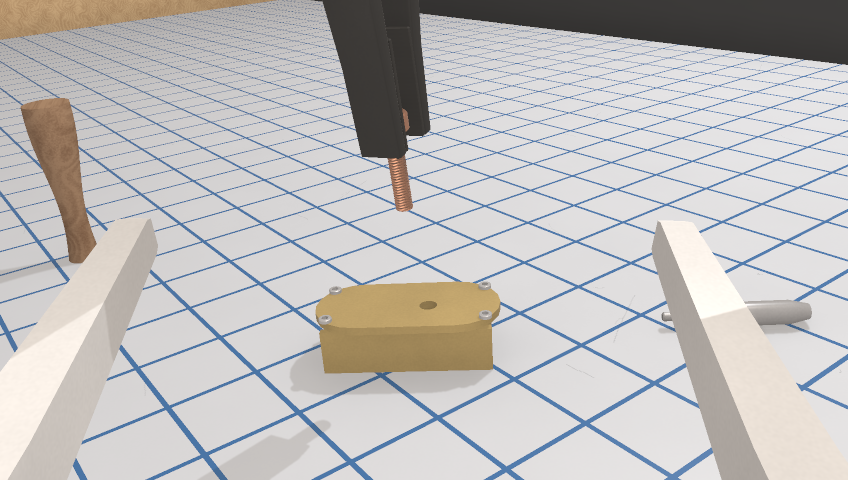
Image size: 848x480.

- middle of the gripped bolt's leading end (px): (404, 208)
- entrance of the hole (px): (428, 305)
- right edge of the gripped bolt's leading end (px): (413, 206)
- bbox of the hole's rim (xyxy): [419, 300, 437, 309]
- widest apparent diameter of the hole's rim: 18 px
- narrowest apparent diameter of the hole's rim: 8 px
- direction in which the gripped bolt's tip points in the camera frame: [0.13, 0.87, 0.48]
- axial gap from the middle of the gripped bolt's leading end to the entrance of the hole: 41 mm
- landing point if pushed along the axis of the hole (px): (413, 315)
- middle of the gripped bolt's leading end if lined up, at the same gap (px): (420, 199)
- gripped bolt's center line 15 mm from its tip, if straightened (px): (401, 165)

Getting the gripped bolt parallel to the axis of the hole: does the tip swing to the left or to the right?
left

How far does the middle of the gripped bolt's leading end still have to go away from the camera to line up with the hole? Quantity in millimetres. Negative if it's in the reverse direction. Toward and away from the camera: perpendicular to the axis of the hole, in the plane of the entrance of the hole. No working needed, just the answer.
7

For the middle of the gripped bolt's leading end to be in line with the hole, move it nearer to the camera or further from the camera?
further

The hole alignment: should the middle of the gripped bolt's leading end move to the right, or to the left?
right

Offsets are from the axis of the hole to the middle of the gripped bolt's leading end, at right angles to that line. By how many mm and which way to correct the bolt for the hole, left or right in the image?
6 mm right

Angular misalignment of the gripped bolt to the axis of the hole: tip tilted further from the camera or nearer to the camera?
further

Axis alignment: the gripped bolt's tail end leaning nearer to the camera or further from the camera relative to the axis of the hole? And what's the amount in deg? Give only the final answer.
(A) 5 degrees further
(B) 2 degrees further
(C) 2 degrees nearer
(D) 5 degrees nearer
D
